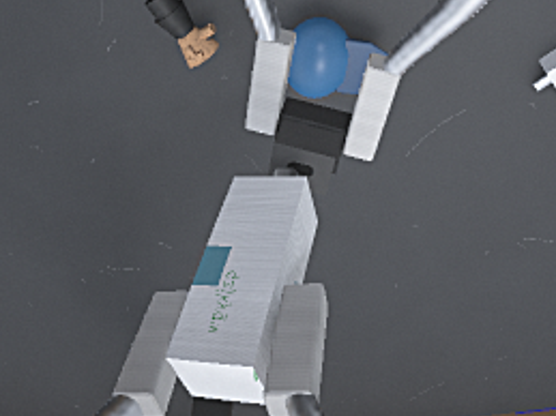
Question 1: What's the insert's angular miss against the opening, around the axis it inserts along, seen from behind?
20.1 degrees counterclockwise
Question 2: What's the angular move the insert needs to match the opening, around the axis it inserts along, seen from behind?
20.1 degrees clockwise
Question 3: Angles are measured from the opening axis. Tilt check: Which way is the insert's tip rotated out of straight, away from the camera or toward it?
The tip is rotated 5.1° toward the camera.
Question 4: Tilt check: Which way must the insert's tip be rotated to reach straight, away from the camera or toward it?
The tip must be rotated 5.1° away from the camera.
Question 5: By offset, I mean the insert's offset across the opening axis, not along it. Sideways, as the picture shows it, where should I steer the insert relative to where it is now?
Further right
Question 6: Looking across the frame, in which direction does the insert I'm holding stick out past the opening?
To the left.
